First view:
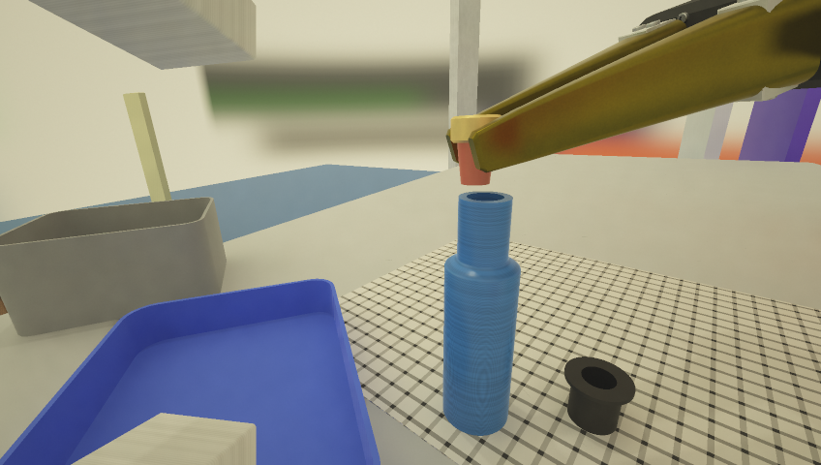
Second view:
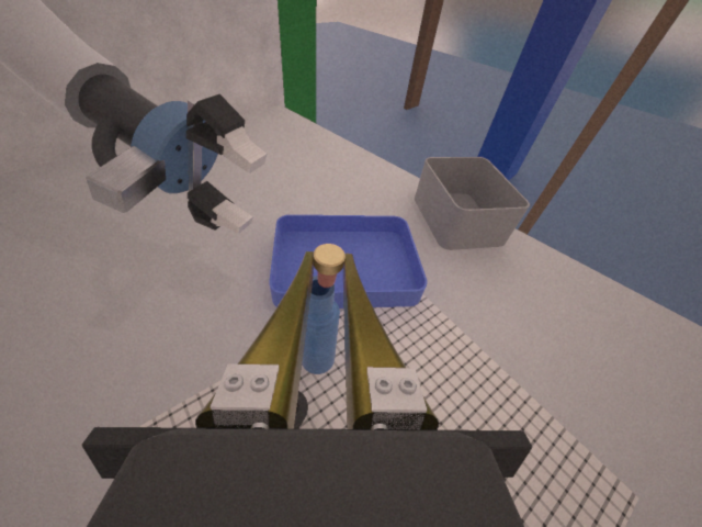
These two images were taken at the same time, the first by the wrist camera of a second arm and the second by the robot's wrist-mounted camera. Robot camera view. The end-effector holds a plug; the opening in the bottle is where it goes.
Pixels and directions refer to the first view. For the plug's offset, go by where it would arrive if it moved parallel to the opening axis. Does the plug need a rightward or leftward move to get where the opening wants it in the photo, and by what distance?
Rightward, 4.4 mm

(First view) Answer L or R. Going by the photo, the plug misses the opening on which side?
L
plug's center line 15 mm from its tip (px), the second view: (328, 266)
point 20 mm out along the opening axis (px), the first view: (487, 147)

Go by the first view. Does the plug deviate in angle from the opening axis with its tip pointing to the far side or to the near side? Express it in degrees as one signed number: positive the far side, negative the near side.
-3
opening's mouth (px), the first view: (485, 196)
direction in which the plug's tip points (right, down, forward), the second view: [-0.14, 0.68, 0.72]
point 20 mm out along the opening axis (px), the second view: (319, 268)
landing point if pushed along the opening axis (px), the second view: (326, 284)
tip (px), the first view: (475, 183)
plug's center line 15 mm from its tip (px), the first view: (475, 146)
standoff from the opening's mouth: 4.8 mm
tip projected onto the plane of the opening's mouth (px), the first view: (474, 194)
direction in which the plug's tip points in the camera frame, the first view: [0.03, 0.96, 0.28]
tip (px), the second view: (326, 280)
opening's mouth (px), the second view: (319, 287)

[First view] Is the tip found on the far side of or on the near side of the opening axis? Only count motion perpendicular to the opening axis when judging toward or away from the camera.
far side

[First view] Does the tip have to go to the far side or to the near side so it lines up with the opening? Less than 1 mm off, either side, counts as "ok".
near side
